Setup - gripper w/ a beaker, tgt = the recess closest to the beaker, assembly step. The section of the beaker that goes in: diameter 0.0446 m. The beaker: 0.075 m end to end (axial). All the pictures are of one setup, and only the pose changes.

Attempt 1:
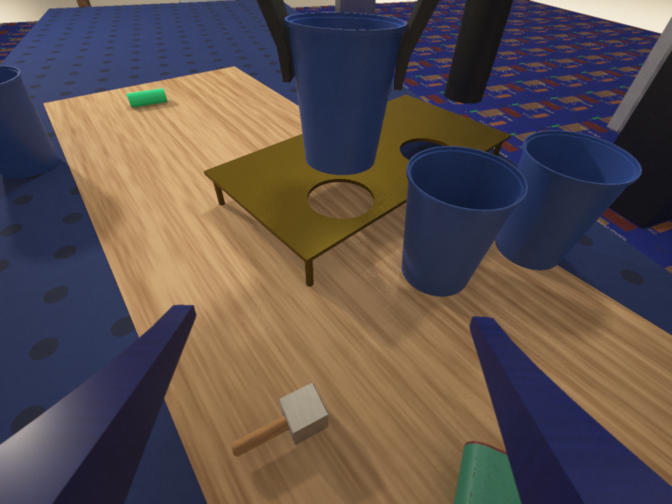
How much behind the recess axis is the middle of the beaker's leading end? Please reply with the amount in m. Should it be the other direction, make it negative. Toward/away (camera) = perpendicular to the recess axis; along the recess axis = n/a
0.0028
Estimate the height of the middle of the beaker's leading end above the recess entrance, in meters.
0.0286

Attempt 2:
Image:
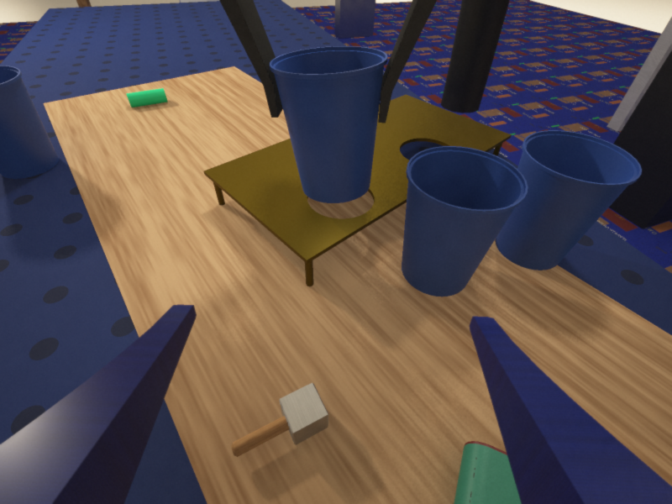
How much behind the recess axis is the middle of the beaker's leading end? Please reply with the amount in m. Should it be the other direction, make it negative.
-0.0038
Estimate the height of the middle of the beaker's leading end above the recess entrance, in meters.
0.0128

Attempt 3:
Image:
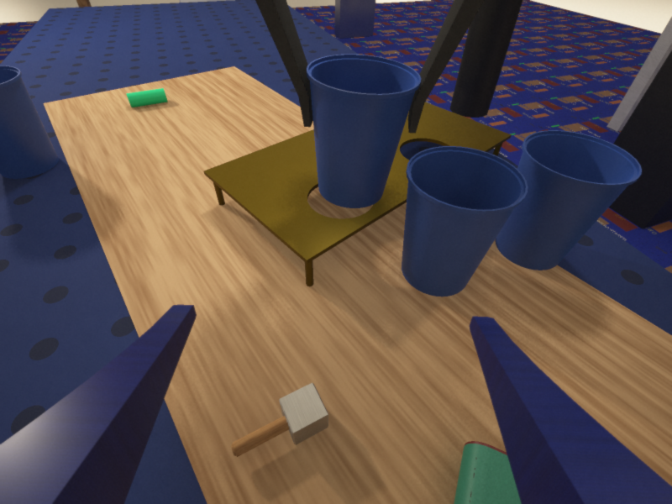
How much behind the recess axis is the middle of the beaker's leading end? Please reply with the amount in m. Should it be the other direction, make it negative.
0.0027
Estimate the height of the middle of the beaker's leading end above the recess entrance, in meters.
0.0061

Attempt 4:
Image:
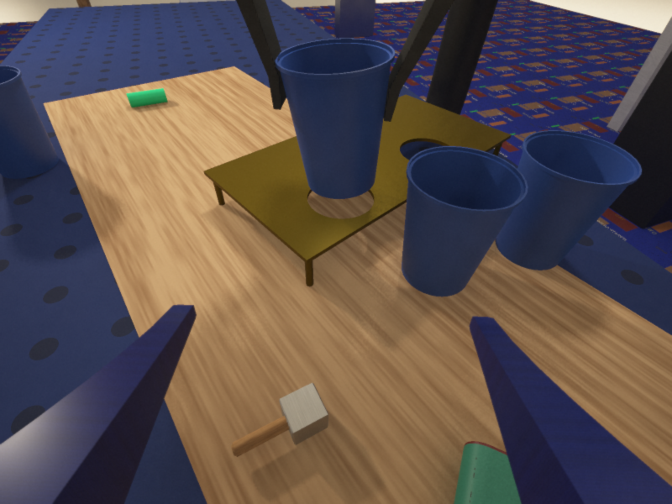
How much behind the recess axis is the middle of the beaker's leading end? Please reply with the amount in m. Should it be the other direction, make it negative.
-0.0004
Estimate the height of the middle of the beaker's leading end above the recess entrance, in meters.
0.0151

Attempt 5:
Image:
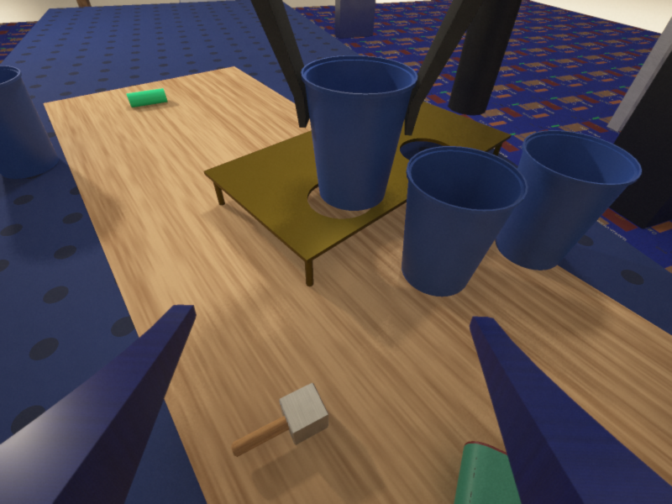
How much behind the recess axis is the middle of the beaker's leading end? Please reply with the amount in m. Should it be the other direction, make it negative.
-0.0009
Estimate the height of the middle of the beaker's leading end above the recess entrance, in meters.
0.0066

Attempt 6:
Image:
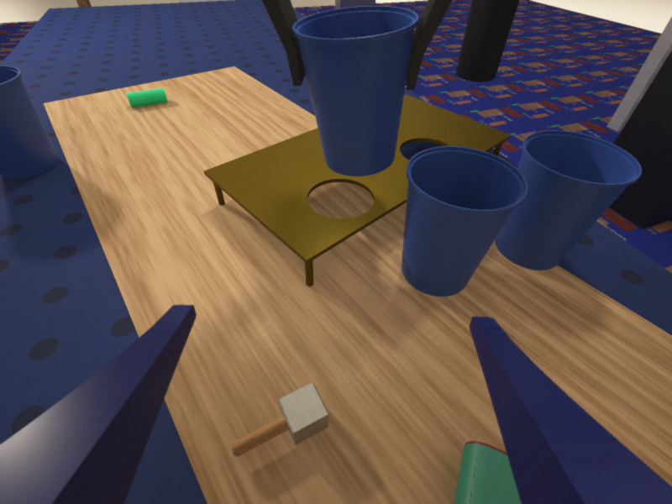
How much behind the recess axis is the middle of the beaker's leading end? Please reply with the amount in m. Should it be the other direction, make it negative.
0.0038
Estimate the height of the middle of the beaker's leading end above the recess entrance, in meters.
0.0299

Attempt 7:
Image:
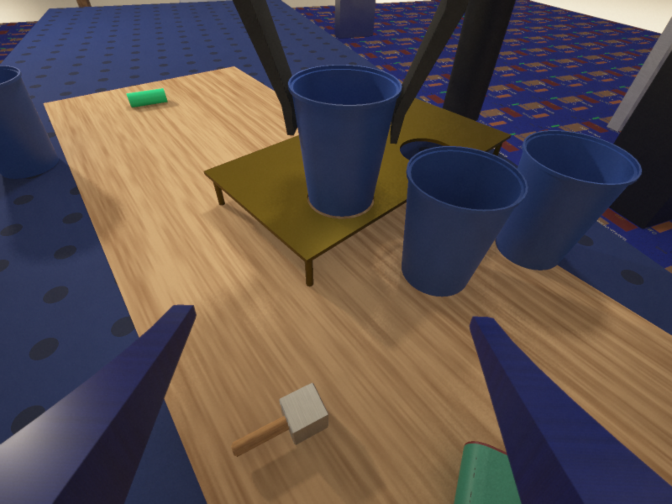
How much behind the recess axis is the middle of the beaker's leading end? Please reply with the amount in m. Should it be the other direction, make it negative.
0.0000
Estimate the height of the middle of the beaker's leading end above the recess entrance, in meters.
0.0009

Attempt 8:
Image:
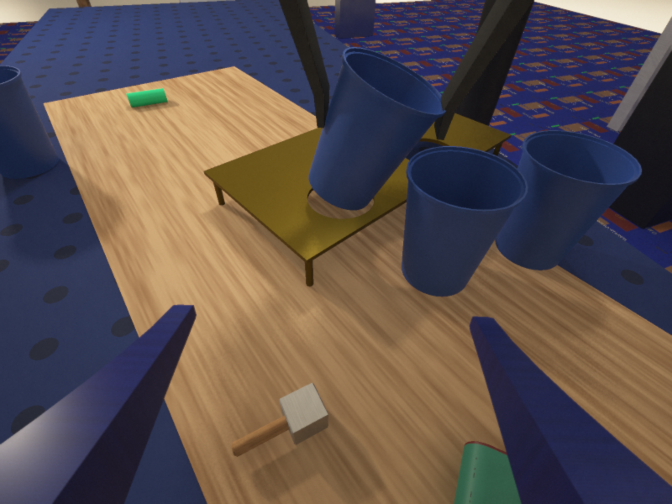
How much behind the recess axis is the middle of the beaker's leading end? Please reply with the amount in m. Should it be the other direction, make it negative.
-0.0025
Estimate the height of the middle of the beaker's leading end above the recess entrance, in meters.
0.0108
